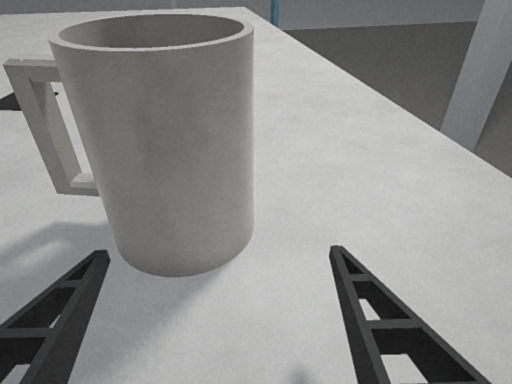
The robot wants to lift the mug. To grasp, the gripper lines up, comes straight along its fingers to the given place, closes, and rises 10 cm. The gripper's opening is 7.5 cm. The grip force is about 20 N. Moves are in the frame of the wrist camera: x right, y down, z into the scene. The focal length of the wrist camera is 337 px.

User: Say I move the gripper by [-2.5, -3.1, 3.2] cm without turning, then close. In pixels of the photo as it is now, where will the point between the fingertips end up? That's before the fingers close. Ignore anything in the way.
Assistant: [171, 168]

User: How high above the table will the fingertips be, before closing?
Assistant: 4.5 cm

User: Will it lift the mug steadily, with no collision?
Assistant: Yes.
